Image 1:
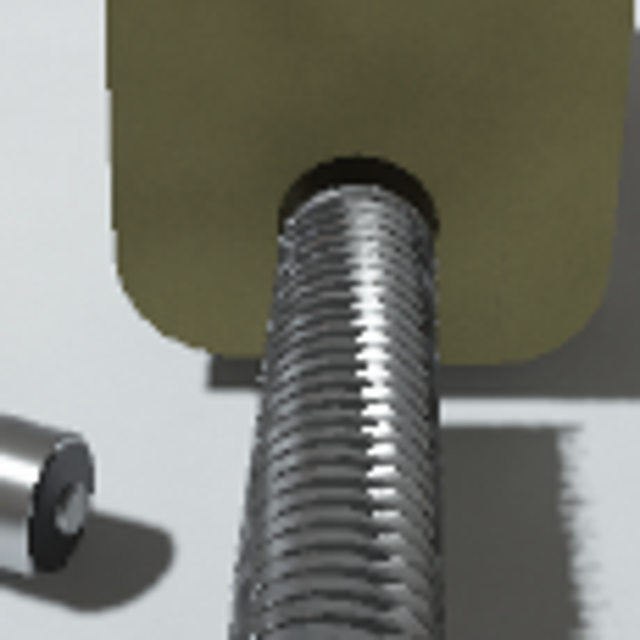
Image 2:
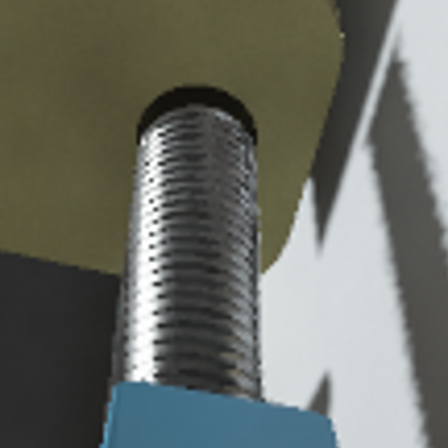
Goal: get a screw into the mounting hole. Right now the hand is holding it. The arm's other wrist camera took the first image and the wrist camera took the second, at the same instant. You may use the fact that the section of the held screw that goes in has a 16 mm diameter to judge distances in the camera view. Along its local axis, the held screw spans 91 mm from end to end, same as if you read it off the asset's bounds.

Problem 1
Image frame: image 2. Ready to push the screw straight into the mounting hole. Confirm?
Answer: Yes. It's lined up and straight, so guide it straight in.
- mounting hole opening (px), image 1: (358, 227)
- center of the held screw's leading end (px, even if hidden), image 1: (357, 251)
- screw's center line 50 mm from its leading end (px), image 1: (339, 582)
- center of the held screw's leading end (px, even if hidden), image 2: (197, 154)
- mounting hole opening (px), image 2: (196, 137)
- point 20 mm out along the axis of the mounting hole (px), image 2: (193, 217)
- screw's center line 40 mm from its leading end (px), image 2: (188, 341)
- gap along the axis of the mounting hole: 4.5 mm
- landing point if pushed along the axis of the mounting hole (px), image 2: (197, 137)
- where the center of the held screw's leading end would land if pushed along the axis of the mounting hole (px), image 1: (358, 228)
